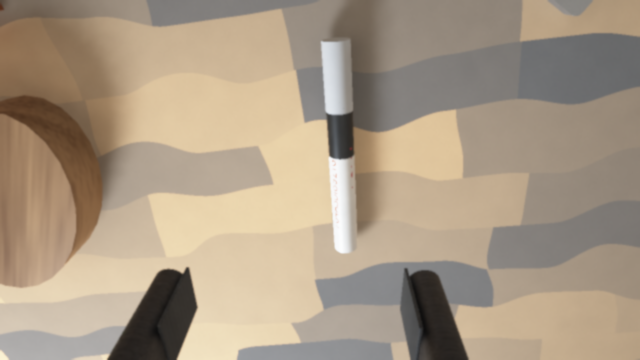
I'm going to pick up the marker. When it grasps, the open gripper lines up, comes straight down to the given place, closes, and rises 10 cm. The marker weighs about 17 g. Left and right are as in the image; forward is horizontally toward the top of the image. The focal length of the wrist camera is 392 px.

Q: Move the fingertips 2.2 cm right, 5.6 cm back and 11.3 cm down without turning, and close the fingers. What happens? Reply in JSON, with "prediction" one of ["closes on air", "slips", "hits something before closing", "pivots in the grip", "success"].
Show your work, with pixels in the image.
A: Open fingertips: (285, 236) and (400, 236)
Their height above the table: 0.5 cm
Way in: clear.
The fingers overlap it by 1.1 cm from their tips.
Width at the pads: 1.5 cm
Once gripped, the pads press on it head-on.
Weight: about 17 g
Center of mass: (341, 155), 6.4 cm horizontally from the middle of where it's gripped
The pads can hold that.
Answer: {"prediction": "success"}

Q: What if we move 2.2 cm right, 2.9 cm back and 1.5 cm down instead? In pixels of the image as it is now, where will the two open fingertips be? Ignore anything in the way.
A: (260, 312) and (439, 313)

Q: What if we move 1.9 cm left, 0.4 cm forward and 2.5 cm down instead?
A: (167, 240) and (350, 241)

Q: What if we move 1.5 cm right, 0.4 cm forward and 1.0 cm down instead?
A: (236, 263) and (436, 264)
